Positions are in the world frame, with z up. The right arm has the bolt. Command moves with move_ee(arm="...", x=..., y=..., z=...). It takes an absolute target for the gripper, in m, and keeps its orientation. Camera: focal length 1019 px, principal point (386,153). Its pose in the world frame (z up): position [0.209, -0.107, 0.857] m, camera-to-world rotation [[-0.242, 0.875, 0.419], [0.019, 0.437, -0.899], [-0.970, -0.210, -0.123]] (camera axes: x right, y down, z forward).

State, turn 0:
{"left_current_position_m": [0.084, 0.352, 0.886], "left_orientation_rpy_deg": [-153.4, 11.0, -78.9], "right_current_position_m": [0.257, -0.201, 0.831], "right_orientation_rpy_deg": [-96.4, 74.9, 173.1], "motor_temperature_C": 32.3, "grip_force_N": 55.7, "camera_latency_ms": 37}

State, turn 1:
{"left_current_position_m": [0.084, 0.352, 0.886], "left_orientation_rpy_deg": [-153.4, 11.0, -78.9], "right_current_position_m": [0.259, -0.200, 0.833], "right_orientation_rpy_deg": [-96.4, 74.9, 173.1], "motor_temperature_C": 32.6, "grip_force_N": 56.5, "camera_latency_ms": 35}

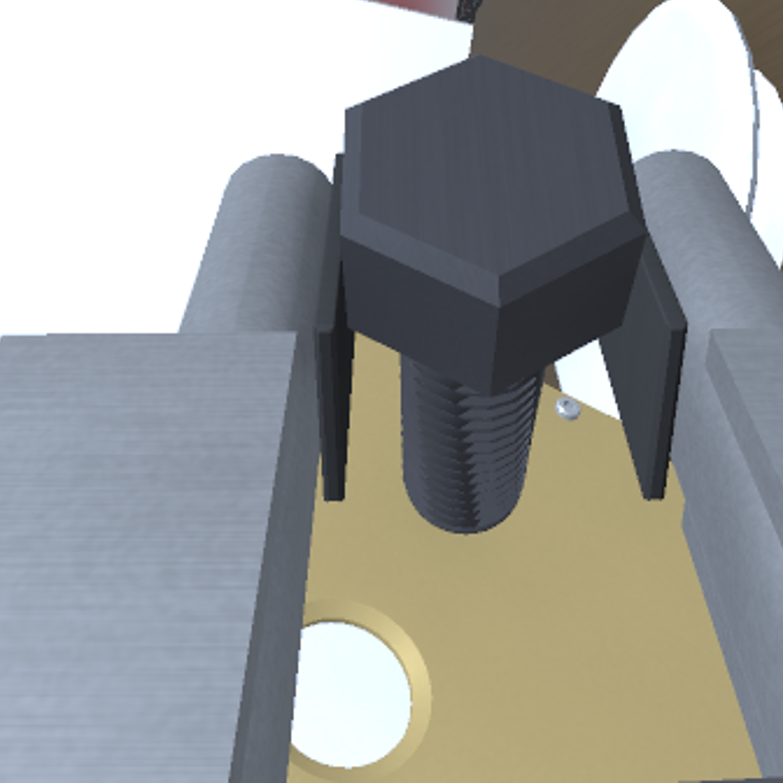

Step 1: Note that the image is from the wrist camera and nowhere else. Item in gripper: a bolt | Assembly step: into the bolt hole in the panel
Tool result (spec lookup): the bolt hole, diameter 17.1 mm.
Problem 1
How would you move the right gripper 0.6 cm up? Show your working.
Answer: Now at [0.259, -0.200, 0.833]
Move by [0.000, 0.000, 0.006]
x: 0.259 + 0.000 = 0.259
y: -0.200 + 0.000 = -0.200
z: 0.833 + 0.006 = 0.839
Answer: move_ee(arm="right", x=0.259, y=-0.200, z=0.839)
